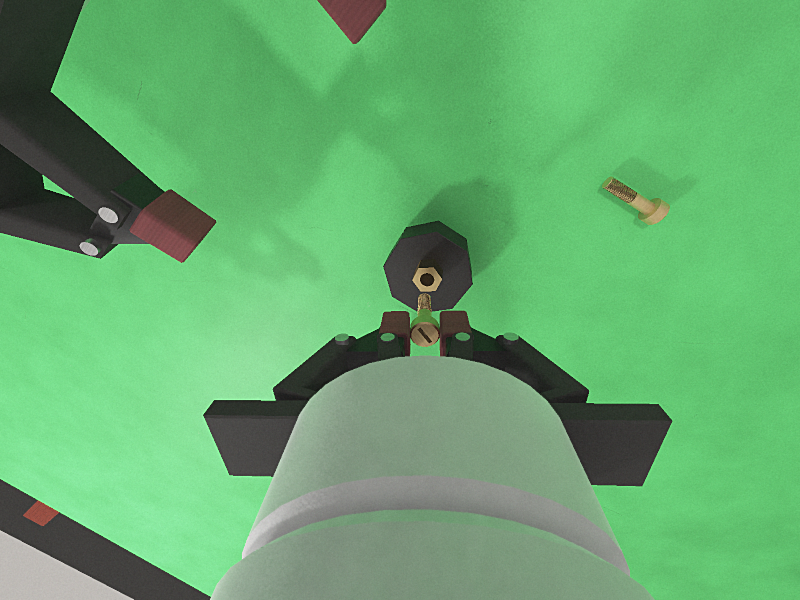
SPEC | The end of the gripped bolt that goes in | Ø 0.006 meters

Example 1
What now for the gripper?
Swing the gripped bolt's rear end 5.2° left, pivoting on its tip. Move the gripped bolt 0.28 cm towards the camera. Then push it straight in.
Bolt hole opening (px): (427, 279)
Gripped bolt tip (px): (424, 298)
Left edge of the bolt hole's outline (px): (419, 278)
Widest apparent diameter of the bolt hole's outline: 15 px
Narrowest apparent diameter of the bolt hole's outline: 13 px
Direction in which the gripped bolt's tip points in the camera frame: [0.06, -0.47, 0.88]
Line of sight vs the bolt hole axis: 25.8°
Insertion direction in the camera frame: [0.15, -0.48, 0.86]
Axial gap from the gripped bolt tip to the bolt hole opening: 1.42 cm
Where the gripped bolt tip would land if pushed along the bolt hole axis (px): (426, 285)
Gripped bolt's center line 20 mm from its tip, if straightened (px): (420, 322)
